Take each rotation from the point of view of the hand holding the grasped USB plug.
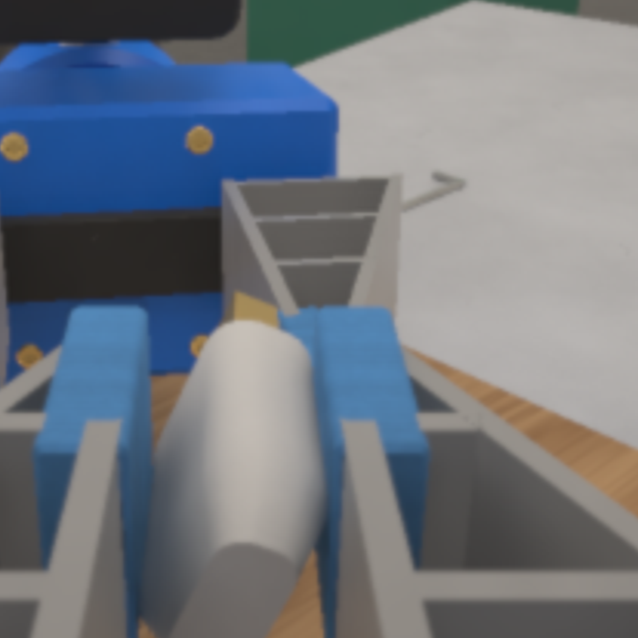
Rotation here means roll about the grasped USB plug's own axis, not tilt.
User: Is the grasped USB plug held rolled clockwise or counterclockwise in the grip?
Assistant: Clockwise
